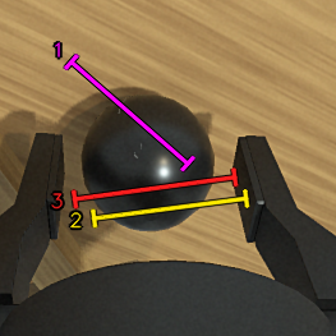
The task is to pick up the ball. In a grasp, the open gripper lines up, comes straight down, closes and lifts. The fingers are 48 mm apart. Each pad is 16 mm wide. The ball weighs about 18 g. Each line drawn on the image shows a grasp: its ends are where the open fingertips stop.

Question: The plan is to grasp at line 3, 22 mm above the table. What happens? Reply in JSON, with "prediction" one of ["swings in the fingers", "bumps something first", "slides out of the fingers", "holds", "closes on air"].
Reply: {"prediction": "holds"}
